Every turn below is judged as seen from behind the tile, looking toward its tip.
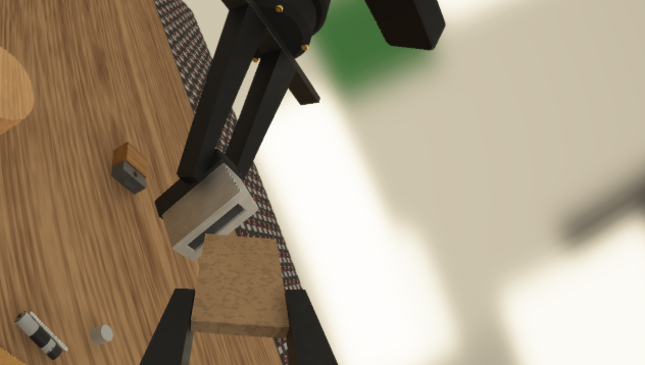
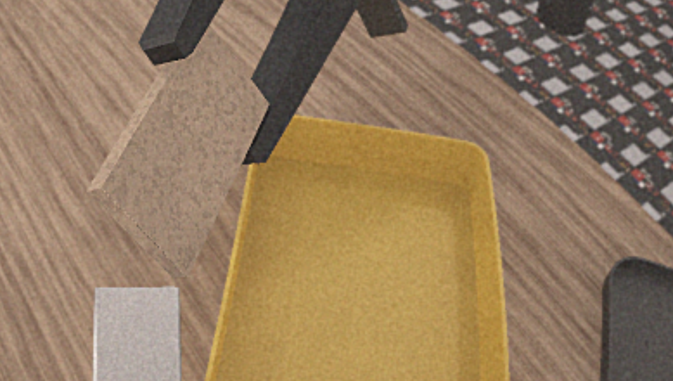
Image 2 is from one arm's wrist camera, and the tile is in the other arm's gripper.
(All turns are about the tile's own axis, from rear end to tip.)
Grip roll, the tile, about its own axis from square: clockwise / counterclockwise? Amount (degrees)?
clockwise, 5°
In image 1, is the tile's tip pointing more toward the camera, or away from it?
away
